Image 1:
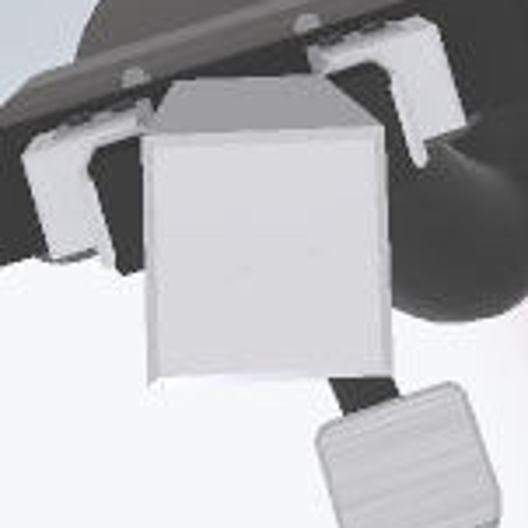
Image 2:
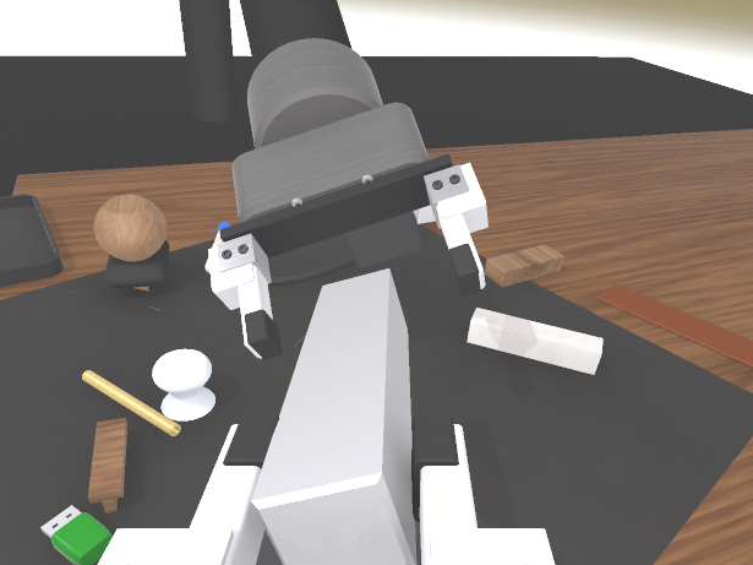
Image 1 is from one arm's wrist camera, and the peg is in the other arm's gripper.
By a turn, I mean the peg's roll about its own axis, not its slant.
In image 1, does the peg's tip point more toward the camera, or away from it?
toward
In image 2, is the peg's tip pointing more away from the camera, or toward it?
away
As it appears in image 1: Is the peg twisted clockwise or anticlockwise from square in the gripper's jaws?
clockwise
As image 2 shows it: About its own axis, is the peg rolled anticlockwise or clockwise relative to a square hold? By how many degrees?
anticlockwise, 15 degrees
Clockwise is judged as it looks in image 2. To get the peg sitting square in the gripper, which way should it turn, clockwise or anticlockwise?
clockwise
